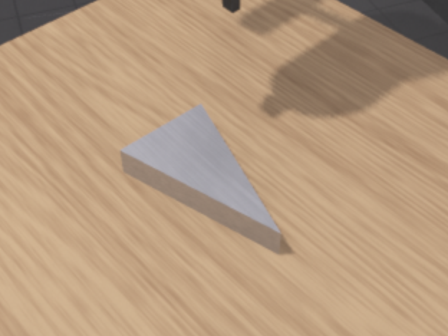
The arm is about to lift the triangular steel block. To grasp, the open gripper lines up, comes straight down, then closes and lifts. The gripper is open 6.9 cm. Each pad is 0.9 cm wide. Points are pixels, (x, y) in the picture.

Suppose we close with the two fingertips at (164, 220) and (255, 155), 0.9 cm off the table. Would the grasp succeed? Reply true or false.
true
